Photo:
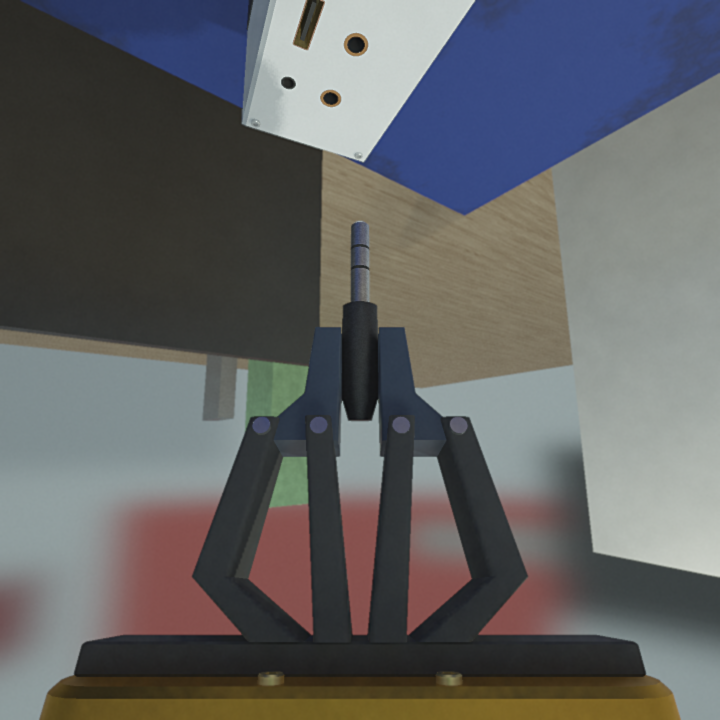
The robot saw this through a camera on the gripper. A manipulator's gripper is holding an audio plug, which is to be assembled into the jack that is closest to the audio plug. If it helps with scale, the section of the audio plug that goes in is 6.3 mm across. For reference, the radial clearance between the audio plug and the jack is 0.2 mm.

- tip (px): (359, 224)
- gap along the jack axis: 7.2 cm
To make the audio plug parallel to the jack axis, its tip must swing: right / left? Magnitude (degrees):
0 degrees
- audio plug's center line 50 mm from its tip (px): (359, 366)
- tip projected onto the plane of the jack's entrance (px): (359, 50)
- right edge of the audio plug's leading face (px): (366, 224)
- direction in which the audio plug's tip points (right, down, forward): [0.00, -0.98, 0.21]
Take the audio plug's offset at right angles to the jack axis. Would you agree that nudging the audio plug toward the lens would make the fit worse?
No
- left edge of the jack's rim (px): (347, 44)
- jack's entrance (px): (356, 44)
